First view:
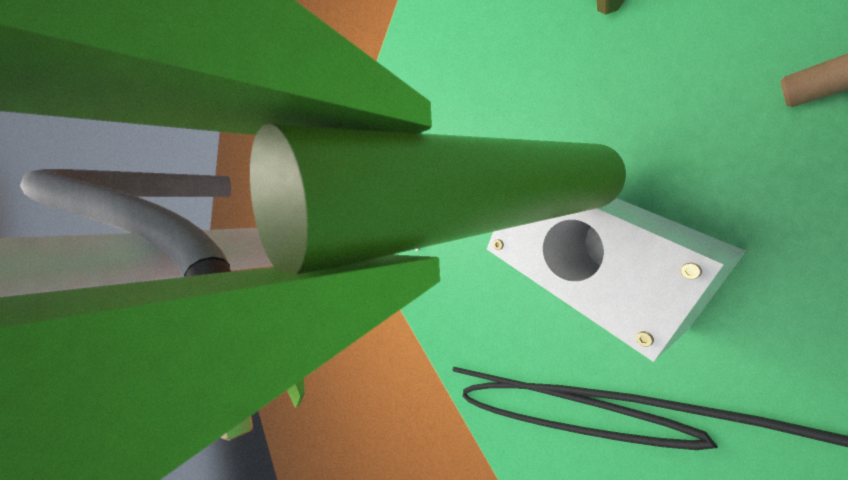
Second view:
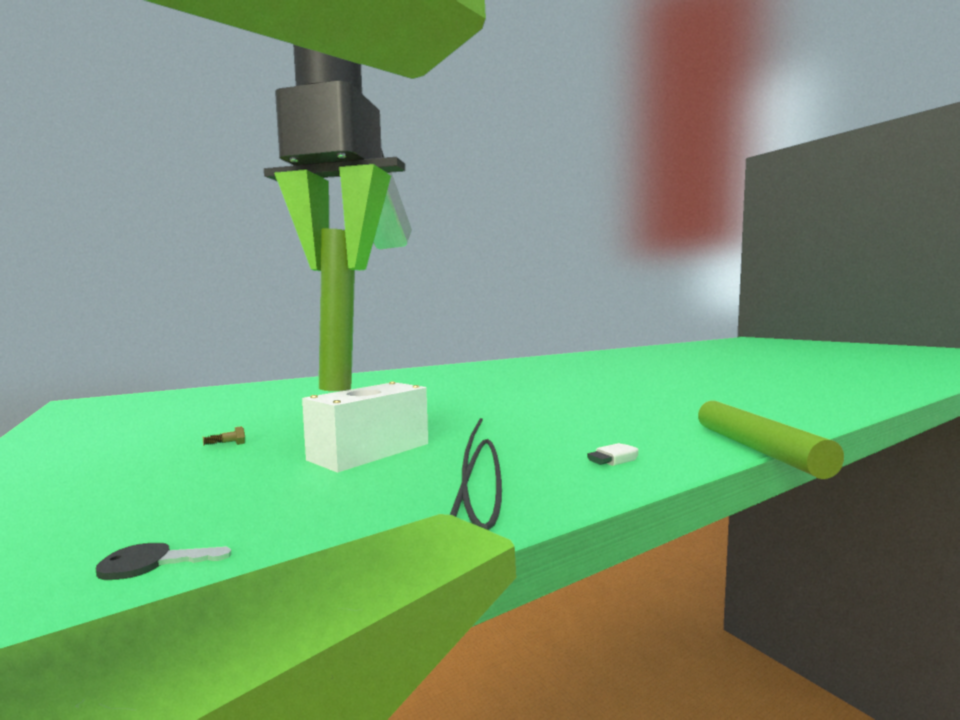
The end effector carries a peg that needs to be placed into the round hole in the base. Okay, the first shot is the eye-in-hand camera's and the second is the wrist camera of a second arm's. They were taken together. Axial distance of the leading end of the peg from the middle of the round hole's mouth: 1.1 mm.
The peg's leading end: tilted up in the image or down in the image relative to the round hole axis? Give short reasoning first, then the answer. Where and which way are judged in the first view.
Leading end at (590, 177)
50 mm back along its center line: (509, 183)
If it were straight, that would be at (507, 168)
The difference has a component of 15.4 px down in the image
At about 3.76 px/mm, that's 15.4 / 3.76 = 4.1 mm
Its rear end leans asin(4.1 / 50) = 5° that way, so its leading end points up in the image
Answer: up
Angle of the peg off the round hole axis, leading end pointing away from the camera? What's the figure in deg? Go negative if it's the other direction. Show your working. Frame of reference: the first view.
If it were straight, the peg would be seen about 24° from end-on
It's seen about 23° from end-on
Its rear end leans 24 - 23 = 1° toward the camera, so its leading end points away from the camera
Answer: 1
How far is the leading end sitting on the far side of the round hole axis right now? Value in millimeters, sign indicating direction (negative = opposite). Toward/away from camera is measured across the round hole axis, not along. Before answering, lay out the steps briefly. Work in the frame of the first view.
The first view: leading end at (590, 177), round hole at (571, 250)
The second view: leading end at (335, 388), round hole at (364, 392)
Let g be the gap along the axis, d the offset away from the first view's camera, and s the offset downward in the first view
s ≈ -27.0 mm
In the first view it looks -11.9 mm out along the axis: 0.45 g + 0.87 d + 0.18 s = -11.9
In the second view it looks 4.6 mm out along the axis: 0.98 g - 0.16 d - 0.08 s = 4.6
Solving: g = 1.1 mm, d = -8.6 mm
Answer: -8.6
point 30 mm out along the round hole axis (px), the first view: (527, 258)
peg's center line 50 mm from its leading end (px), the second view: (336, 319)
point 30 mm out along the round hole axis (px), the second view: (362, 350)
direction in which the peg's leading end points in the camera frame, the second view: [-0.06, 0.99, 0.13]
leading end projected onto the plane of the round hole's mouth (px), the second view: (335, 389)
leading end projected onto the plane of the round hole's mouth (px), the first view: (591, 177)
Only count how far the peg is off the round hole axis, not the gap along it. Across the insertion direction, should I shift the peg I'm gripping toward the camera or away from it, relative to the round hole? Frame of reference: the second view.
I should shift it toward the camera.
